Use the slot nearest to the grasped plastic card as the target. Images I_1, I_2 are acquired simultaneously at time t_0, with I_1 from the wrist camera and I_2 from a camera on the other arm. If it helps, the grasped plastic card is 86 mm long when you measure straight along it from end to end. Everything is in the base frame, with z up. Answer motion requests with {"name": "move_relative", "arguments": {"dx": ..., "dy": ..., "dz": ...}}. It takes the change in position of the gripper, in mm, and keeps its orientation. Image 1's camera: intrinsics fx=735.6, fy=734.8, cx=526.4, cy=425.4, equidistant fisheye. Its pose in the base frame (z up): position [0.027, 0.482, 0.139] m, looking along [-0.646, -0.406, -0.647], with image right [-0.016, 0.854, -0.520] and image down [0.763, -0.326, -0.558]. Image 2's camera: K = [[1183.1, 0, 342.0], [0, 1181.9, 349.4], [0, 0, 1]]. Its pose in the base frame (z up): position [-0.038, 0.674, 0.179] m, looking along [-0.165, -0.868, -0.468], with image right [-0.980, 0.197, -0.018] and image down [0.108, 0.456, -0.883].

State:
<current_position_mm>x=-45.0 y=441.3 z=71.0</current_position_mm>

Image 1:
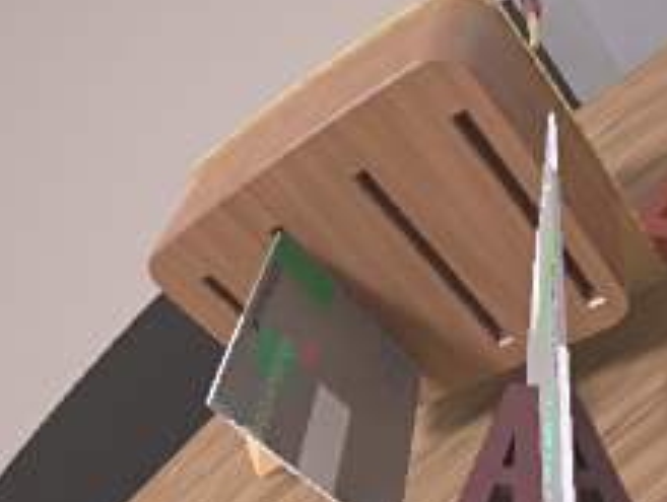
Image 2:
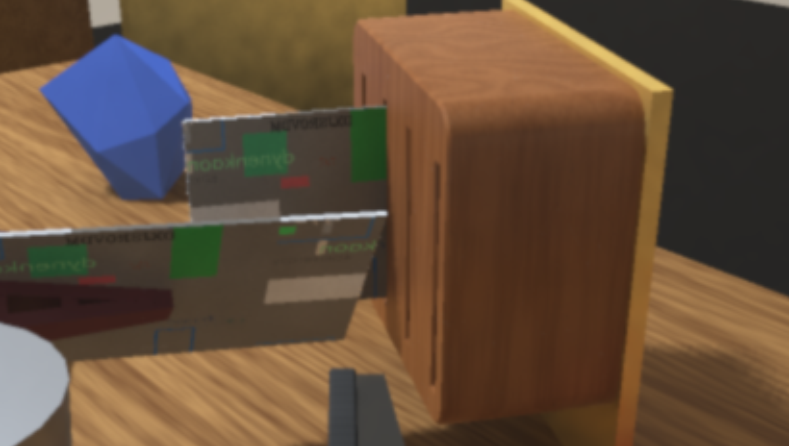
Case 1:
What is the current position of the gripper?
x=-45.0 y=441.3 z=71.0
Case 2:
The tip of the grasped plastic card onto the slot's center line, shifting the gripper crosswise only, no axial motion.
{"name": "move_relative", "arguments": {"dx": 0.0, "dy": -3.6, "dz": -3.6}}
